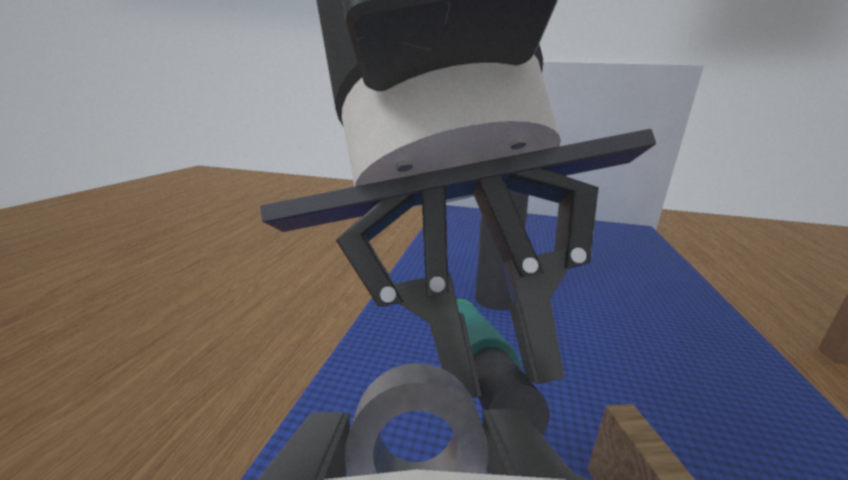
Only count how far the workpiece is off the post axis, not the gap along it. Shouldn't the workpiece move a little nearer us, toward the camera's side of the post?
No
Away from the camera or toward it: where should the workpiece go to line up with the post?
Away from it
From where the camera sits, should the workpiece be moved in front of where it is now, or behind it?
behind
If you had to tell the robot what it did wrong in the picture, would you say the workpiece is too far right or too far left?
I'd say it's too far left.
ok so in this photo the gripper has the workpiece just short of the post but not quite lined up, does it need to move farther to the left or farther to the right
farther to the right
